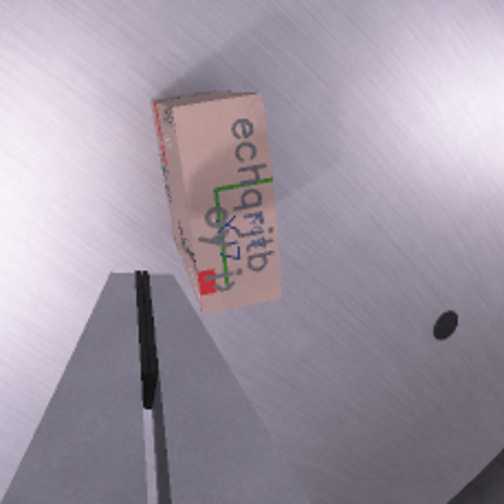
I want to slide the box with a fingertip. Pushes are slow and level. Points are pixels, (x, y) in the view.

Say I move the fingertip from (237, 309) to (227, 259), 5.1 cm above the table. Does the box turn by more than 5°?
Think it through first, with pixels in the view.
In the view, it goes mostly up.
The center of mass is at (208, 184). Projected to the push's height, it's at (213, 189).
The push's line passes through the center of mass.
Pushing up, through the center of mass, slides it with almost no turn.
Answer: No.
